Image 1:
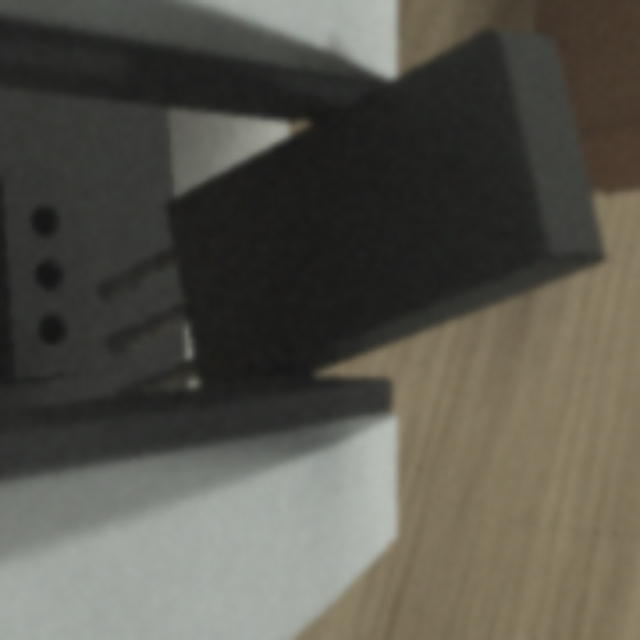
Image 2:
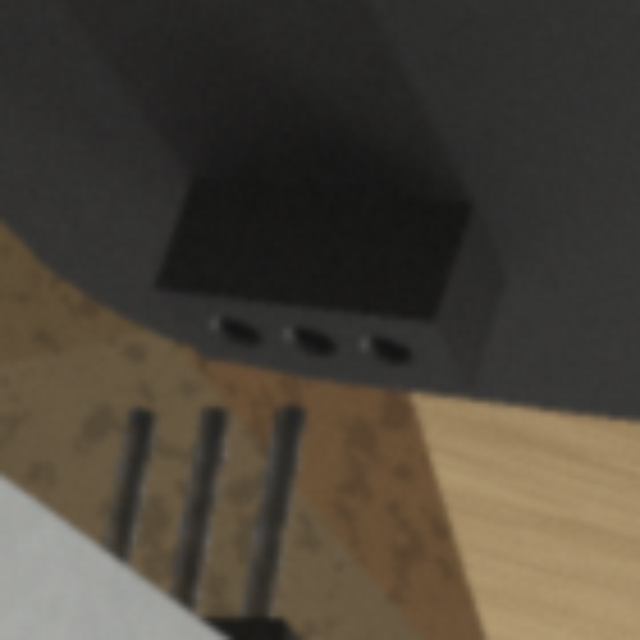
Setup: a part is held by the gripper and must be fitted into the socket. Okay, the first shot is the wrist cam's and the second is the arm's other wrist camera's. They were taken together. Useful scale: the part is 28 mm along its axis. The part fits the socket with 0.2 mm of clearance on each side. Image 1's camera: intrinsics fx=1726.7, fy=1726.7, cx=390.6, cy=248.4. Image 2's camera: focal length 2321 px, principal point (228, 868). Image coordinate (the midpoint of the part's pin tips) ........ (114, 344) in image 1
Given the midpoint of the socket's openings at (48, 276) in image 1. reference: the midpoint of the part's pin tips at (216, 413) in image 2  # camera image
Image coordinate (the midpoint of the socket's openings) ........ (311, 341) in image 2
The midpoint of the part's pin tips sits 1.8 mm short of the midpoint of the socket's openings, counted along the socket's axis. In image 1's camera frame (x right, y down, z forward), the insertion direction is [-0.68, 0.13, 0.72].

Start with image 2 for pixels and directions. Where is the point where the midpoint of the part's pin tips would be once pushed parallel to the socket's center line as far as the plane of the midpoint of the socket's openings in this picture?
(233, 363)
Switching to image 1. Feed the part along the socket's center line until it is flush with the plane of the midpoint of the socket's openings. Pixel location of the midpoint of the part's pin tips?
(92, 348)
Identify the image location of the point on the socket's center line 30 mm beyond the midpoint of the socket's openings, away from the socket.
(526, 169)
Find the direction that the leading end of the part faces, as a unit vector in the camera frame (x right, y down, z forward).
[-0.66, 0.29, 0.69]
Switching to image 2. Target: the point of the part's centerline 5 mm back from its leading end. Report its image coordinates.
(190, 557)
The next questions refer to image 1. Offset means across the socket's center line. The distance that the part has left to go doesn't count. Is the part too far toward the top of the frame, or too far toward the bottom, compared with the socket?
Too far toward the bottom
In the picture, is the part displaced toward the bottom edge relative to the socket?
Yes
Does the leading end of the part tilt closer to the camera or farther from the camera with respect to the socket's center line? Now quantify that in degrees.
1.3° closer
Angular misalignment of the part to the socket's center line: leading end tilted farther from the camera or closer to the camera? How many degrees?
1.3° closer
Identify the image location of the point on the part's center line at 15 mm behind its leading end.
(318, 250)
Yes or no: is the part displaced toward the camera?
No
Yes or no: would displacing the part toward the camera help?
Yes
